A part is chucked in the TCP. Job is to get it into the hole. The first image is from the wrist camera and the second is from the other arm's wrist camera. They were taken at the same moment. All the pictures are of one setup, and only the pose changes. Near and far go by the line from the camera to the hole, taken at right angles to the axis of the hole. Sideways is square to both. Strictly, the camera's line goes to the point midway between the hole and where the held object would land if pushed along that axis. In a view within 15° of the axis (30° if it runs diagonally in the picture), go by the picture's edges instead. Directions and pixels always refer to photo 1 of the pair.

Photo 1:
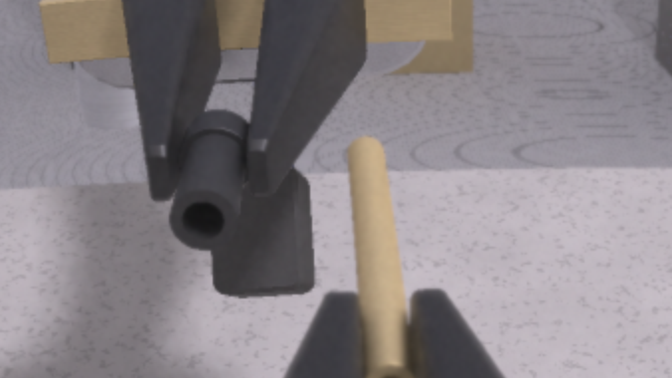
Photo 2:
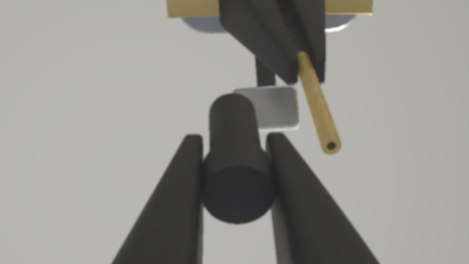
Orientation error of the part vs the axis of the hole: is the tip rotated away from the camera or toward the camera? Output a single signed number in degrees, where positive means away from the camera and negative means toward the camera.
-2

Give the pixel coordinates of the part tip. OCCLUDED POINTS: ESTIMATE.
(365, 153)

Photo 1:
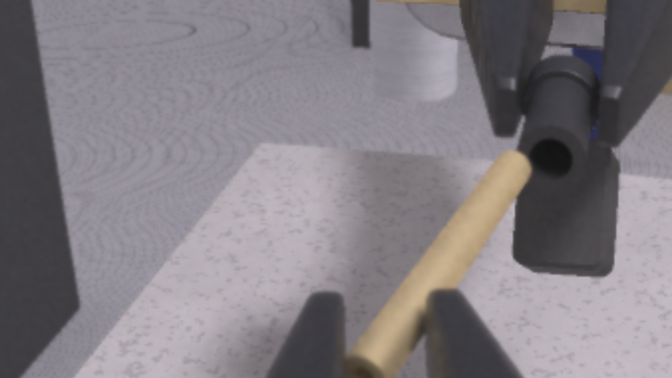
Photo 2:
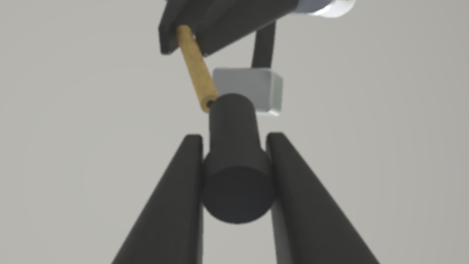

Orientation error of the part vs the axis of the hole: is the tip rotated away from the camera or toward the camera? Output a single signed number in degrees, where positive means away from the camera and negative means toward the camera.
-2

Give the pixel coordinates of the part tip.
(512, 168)

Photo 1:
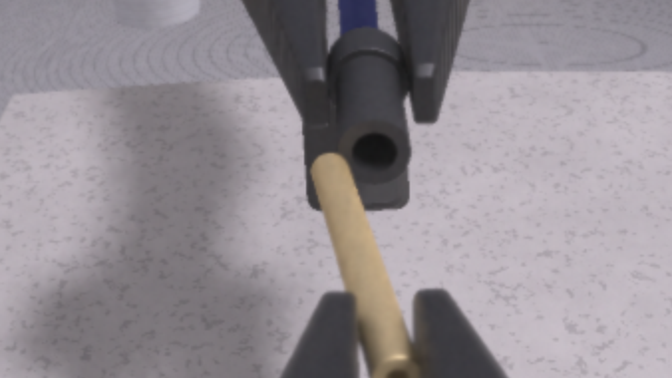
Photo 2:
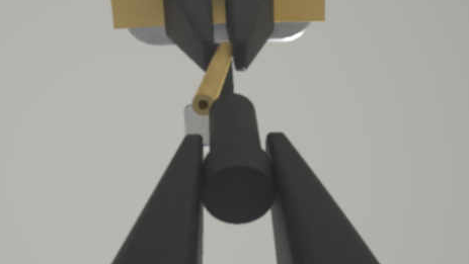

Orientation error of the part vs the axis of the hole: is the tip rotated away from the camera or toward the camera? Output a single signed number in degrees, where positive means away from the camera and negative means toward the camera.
+7

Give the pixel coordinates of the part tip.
(329, 170)

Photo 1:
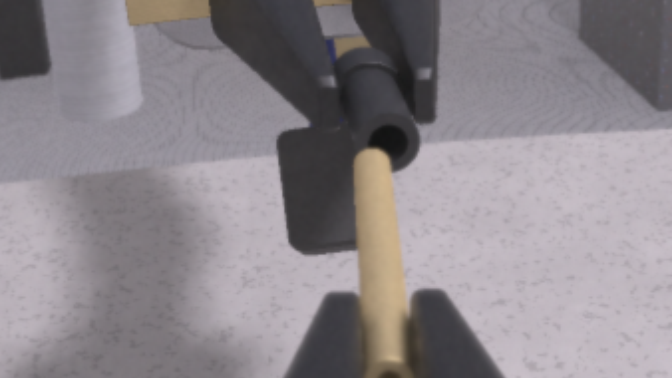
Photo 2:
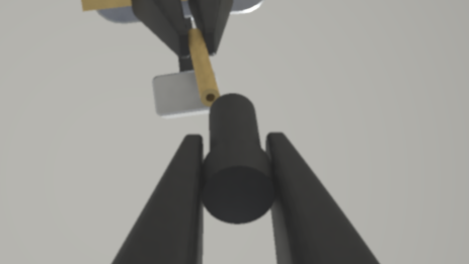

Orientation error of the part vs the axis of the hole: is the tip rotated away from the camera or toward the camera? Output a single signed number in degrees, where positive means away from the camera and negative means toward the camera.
+3

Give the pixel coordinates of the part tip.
(371, 165)

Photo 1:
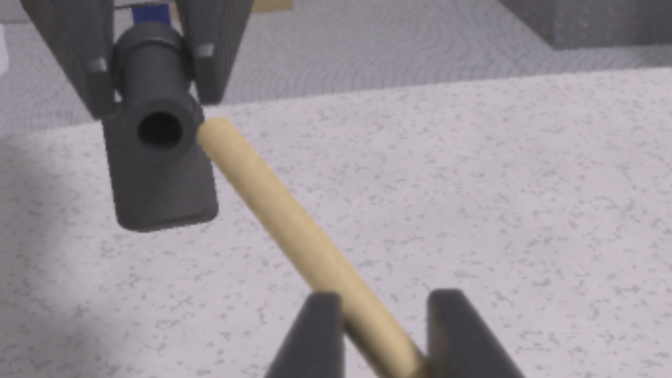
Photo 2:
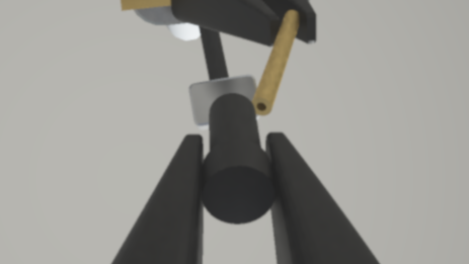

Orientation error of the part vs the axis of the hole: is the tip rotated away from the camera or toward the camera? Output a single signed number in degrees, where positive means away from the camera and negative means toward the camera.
-8

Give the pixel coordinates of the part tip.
(215, 133)

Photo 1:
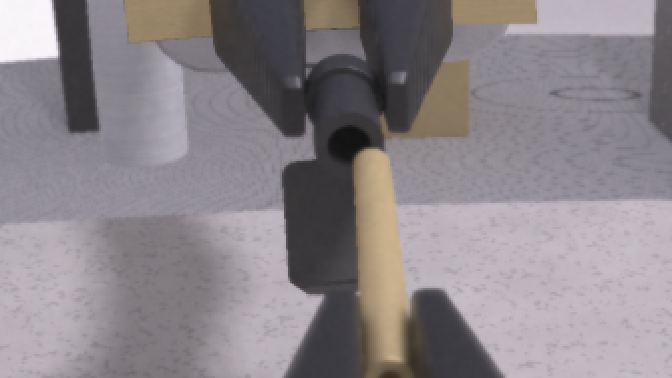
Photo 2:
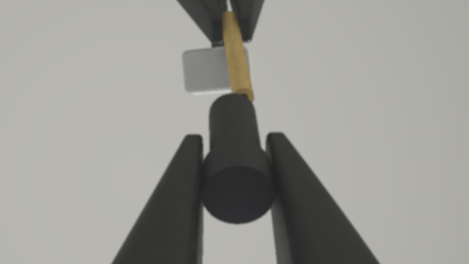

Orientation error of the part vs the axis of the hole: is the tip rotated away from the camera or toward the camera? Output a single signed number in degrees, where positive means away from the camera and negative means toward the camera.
-3

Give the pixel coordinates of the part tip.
(371, 165)
